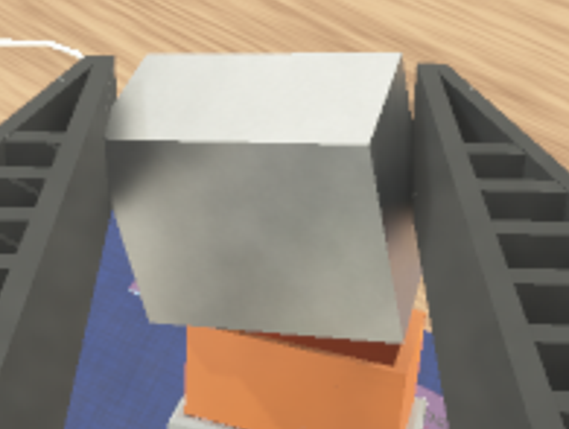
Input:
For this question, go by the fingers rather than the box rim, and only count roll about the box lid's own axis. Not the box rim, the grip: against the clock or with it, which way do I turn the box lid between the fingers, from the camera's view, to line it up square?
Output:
against

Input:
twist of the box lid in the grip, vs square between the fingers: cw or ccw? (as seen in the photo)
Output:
cw

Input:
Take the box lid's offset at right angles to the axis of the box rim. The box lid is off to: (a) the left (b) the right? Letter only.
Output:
a

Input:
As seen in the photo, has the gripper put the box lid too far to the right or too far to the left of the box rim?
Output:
It has put it too far to the left.

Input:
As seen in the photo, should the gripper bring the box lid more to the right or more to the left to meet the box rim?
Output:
It should bring it more to the right.

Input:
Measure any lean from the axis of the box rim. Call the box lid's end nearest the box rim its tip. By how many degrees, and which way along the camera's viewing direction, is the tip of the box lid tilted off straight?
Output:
8.6° away from the camera

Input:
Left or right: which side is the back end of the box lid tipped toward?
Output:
Left

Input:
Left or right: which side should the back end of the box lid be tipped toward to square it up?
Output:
Right

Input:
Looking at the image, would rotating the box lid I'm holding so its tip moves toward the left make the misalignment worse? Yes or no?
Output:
No
